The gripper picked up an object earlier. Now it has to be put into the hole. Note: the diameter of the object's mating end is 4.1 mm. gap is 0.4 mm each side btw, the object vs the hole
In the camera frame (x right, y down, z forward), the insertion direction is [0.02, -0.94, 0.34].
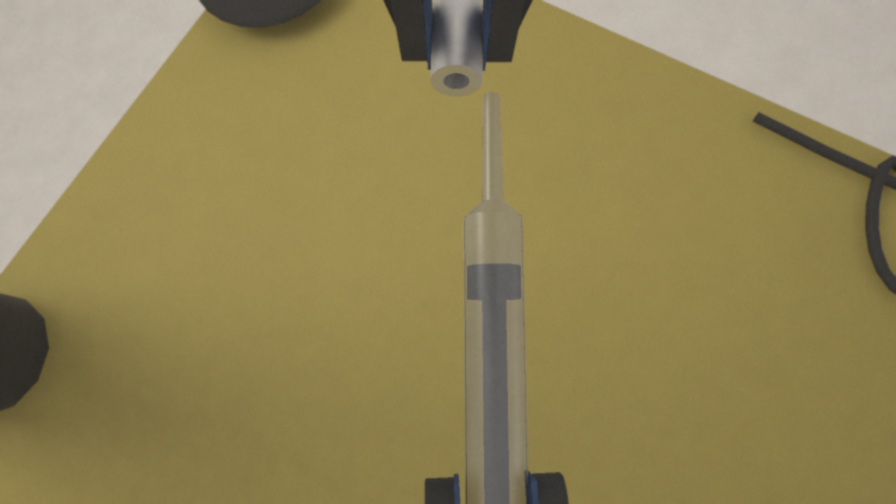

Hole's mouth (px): [456, 81]
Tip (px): [491, 95]
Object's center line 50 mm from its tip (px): [495, 360]
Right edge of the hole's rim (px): [469, 81]
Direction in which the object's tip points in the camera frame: [0.00, -0.99, 0.13]
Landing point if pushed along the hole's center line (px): [491, 93]
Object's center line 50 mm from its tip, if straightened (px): [493, 356]
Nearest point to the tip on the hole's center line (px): [456, 83]
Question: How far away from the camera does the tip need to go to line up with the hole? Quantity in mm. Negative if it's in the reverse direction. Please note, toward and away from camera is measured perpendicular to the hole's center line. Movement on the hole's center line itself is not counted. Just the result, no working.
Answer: -3.8
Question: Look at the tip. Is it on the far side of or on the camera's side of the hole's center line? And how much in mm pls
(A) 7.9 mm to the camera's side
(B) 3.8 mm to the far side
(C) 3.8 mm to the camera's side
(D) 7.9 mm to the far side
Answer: B
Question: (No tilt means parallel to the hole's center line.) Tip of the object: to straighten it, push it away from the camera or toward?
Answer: Away
